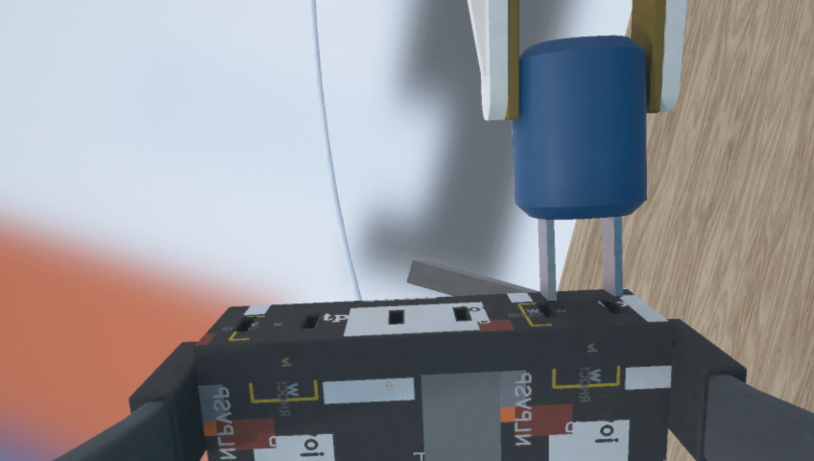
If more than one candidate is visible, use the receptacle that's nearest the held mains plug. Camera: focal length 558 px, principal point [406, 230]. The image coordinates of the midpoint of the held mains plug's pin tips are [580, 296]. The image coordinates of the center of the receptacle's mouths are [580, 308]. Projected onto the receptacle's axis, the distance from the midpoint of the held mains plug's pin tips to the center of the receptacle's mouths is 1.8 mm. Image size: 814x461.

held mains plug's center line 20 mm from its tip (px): [578, 194]
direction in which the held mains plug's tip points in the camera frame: [0.06, 0.99, 0.12]

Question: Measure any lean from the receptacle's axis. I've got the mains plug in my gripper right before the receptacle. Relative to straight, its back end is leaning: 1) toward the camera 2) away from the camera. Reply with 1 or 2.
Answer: 2

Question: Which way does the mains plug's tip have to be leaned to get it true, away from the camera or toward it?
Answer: Away
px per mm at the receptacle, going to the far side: 1.7

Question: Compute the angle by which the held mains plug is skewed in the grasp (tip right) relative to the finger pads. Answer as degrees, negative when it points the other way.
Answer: 1

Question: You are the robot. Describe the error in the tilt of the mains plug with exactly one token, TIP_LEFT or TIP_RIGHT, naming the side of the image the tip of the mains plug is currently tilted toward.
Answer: TIP_RIGHT

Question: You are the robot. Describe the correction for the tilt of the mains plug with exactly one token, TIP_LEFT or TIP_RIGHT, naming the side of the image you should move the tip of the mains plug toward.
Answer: TIP_LEFT
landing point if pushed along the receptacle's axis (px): [580, 305]

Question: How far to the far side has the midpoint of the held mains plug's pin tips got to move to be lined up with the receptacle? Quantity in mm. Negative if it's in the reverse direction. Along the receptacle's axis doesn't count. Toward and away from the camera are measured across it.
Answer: -1.7

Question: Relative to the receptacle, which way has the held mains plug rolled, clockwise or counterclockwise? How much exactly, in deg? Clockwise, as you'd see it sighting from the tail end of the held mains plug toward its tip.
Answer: 1 deg counterclockwise

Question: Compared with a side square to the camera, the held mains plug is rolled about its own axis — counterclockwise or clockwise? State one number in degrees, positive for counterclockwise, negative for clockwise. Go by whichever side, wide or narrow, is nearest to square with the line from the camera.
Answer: 18
